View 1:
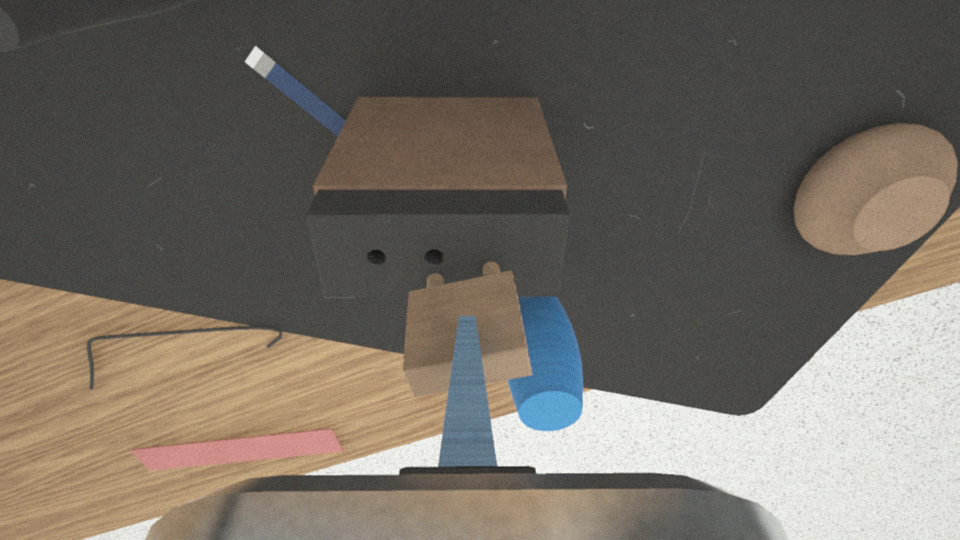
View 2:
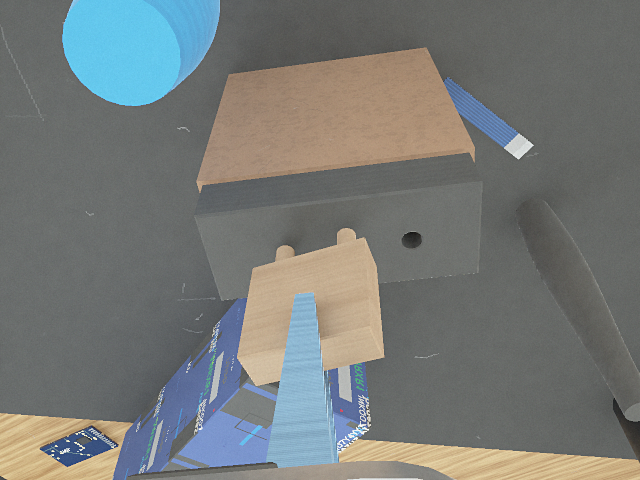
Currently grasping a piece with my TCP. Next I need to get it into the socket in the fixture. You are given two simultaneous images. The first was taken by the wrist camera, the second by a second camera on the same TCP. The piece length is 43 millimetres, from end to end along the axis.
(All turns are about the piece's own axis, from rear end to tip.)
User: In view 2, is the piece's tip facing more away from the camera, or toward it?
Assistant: Away
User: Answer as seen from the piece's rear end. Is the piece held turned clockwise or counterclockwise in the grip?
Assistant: Counterclockwise
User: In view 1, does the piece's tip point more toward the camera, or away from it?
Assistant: Away
